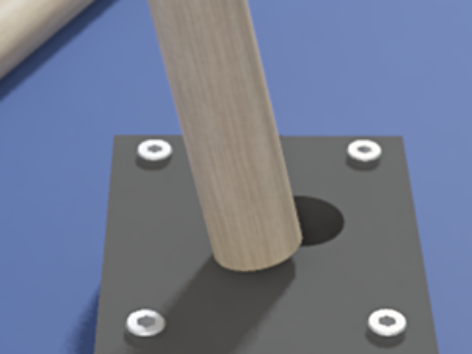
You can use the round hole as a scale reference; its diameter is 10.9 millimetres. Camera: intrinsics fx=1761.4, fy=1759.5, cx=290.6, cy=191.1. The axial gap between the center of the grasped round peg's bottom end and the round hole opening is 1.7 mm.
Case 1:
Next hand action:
Tilt the grasped round peg's top 13° right and 3° to the near side, pivoting on its lower end. Move the grasped round peg 5.0 mm right and 7.7 mm to the far side. Then push it straight in.
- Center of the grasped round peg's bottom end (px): (257, 245)
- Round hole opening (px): (300, 220)
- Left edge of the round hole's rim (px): (255, 219)
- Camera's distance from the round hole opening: 21.5 cm
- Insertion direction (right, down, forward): [-0.03, 0.83, 0.56]
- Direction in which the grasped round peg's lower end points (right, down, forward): [0.19, 0.84, 0.50]
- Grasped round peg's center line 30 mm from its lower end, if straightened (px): (262, 19)
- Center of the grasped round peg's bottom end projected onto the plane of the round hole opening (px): (257, 256)
